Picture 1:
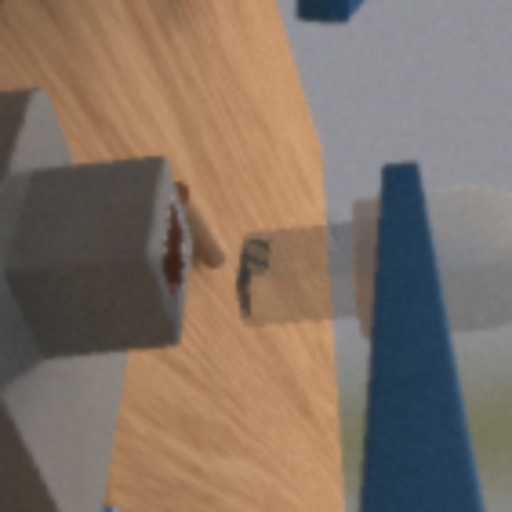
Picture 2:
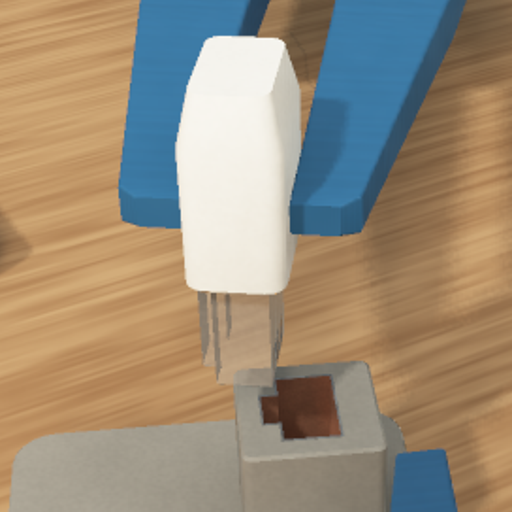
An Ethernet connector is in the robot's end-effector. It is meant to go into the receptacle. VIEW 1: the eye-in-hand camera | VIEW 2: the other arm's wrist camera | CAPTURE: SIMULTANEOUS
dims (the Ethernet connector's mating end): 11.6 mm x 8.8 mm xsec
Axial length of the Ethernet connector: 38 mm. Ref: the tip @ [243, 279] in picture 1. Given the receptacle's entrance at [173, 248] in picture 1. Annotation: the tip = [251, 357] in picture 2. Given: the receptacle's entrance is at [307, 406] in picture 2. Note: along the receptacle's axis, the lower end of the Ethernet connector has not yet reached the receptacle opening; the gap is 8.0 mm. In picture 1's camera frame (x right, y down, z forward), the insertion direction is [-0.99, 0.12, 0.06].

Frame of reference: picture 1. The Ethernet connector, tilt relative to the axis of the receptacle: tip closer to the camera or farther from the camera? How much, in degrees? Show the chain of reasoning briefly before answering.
If it were straight, the Ethernet connector would be seen about 80° from end-on
It's seen about 80° from end-on
Its tail end leans 80 - 80 = 0°
Answer: 0°
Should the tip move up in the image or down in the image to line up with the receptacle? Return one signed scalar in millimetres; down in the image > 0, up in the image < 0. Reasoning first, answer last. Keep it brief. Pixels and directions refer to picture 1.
Tip at [243, 279], receptacle at [173, 248]
Gap along the axis ≈ 8.0 mm
Pushed straight in, it lands at [183, 285]
Its miss has a component of 37.4 px down in the image
Scale that way ≈ 7.83 px/mm
Offset = 37.4 / 7.83 = 4.8 mm
Answer: -4.8
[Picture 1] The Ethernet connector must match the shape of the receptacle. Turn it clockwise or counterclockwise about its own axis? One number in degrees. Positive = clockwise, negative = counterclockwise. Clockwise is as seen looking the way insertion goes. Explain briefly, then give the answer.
Across its tip, its midline runs from [237, 251] to [249, 306]
Matched to the receptacle, that would run from [237, 256] to [249, 301]
So it's rolled about 12° clockwise
Answer: -12
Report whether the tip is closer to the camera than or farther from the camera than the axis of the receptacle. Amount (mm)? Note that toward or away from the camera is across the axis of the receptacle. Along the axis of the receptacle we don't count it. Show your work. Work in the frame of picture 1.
Picture 1: tip at [243, 279], receptacle at [173, 248]
Picture 2: tip at [251, 357], receptacle at [307, 406]
Let g be the gap along the axis, d the offset away from picture 1's camera, and s the offset downward in picture 1
s ≈ 4.8 mm
In picture 1 it looks 8.8 mm out along the axis: 0.97 g + 0.23 d = 8.8
In picture 2 it looks -6.7 mm across the axis (right is positive): -0.67 d - 0.74 s = -6.7
Solving: g = 8.0 mm, d = 4.7 mm
Answer: 4.7 mm farther
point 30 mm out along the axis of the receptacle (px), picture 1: [405, 224]
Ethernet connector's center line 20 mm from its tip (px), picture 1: [394, 263]
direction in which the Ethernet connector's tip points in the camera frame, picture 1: [-0.99, 0.12, 0.06]
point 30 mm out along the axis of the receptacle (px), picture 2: [303, 196]
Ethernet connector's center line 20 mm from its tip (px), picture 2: [244, 214]
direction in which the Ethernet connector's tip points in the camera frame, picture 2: [0.00, 0.80, 0.60]
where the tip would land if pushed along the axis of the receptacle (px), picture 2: [254, 409]
